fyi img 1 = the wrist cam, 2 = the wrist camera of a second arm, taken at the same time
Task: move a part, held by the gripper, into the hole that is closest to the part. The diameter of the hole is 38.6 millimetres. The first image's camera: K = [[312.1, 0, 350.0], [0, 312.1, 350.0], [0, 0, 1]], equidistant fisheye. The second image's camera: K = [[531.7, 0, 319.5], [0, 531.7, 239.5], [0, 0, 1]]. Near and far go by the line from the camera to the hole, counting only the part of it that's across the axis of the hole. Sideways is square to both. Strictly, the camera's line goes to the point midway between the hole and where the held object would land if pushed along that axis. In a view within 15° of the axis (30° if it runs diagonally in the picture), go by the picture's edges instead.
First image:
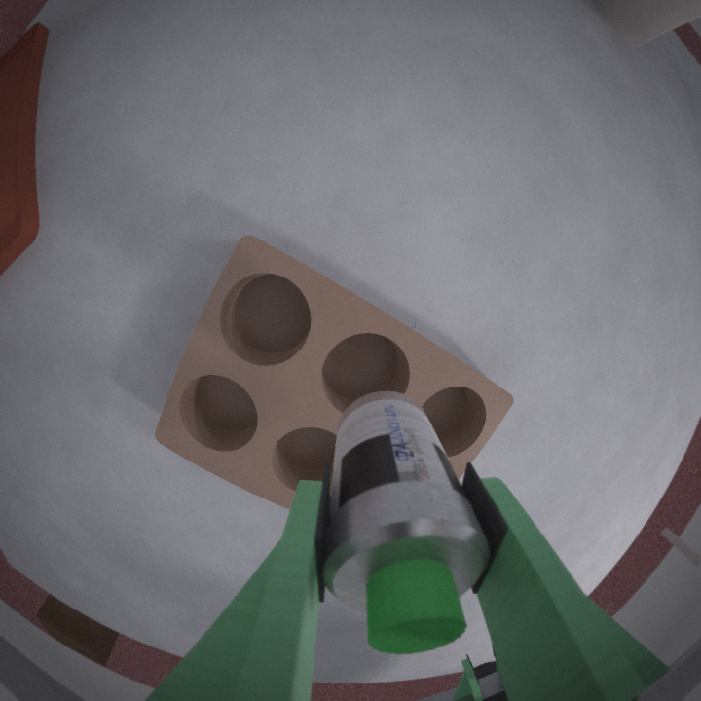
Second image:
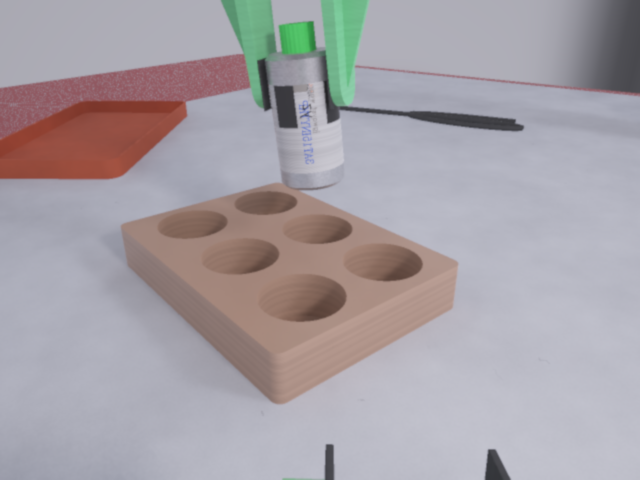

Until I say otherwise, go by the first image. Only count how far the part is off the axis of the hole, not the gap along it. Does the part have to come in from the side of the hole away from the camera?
Yes
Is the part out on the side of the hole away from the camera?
Yes
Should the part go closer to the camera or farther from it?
Closer
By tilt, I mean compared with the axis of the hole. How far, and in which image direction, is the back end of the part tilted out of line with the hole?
6° to the left
